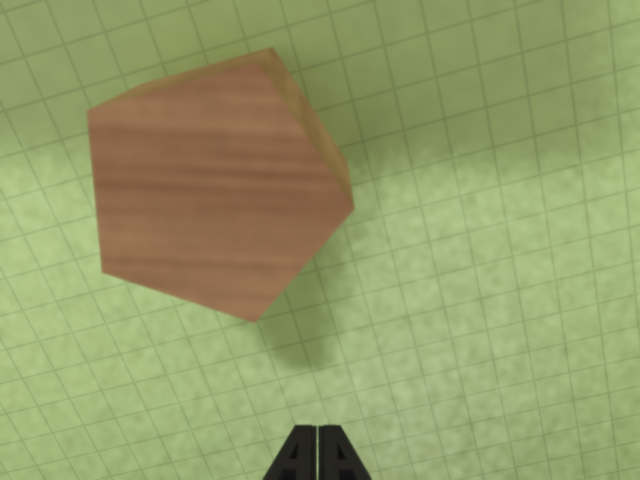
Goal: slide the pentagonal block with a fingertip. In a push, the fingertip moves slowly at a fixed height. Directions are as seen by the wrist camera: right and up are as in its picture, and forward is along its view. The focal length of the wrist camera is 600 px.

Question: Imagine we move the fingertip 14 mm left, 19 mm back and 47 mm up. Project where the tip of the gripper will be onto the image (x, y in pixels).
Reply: (242, 224)

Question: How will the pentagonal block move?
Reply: It slides along with almost no turn.
